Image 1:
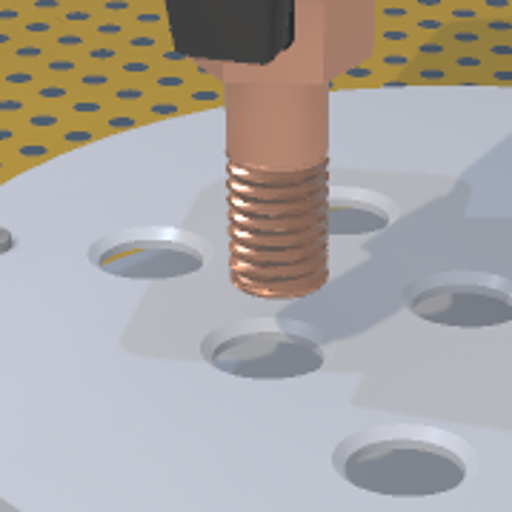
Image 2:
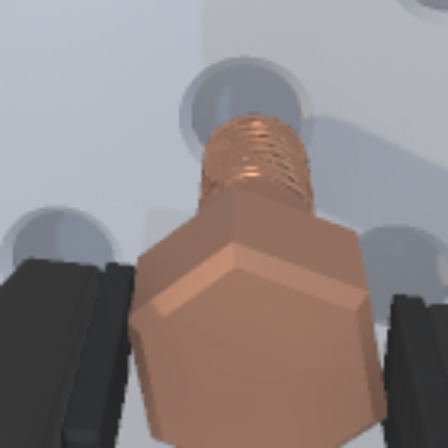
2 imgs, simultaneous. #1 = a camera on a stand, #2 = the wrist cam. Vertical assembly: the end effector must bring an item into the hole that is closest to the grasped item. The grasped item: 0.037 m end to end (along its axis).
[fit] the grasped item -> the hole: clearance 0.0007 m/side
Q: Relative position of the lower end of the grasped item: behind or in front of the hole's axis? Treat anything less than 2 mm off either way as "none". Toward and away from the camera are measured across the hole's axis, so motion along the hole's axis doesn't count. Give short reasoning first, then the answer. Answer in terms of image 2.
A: Image 2: tip at (255, 160), hole at (246, 120)
Image 1: tip at (278, 279), hole at (268, 347)
Let g be the gap along the axis, d the offset away from image 2's camera, and s the offset to the right in image 2
s ≈ 1.1 mm
In image 2 it looks 4.4 mm out along the axis: 0.4 g + 0.92 d - 0.01 s = 4.4
In image 1 it looks 8.0 mm out along the axis: 0.89 g - 0.1 d + 0.44 s = 8.0
Solving: g = 8.6 mm, d = 1.1 mm
Answer: none
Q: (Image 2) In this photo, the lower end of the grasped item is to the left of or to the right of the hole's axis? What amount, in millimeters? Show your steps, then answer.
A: Tip at (255, 160), hole at (246, 120)
Gap along the axis ≈ 8.5 mm
Pushed straight in, it lands at (255, 129)
Its miss has a component of 9.3 px to the right
Scale that way ≈ 8.34 px/mm
Offset = 9.3 / 8.34 = 1.1 mm
Answer: Right, 1.1 mm
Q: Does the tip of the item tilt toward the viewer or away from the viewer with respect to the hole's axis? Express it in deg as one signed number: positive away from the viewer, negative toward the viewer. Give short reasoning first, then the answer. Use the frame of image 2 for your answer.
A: If it were straight, the item would be seen about 26° from end-on
It's seen about 26° from end-on
Its rear end leans 26 - 26 = 0°
Answer: 0
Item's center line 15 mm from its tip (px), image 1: (277, 157)
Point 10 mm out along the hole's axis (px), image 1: (267, 270)
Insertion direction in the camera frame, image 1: [-0.03, 0.82, 0.57]
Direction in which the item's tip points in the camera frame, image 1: [-0.03, 0.82, 0.57]
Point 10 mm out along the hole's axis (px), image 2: (245, 156)
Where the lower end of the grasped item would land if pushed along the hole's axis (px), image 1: (279, 344)
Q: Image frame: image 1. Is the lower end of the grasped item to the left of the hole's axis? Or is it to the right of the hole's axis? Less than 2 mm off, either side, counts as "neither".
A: neither
